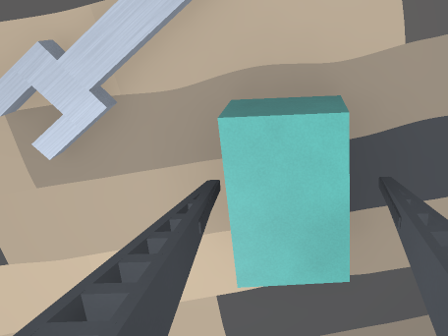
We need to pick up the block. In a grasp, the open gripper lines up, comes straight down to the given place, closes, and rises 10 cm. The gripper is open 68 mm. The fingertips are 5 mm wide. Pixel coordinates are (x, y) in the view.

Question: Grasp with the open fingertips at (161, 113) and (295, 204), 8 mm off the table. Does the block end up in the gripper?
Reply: No.
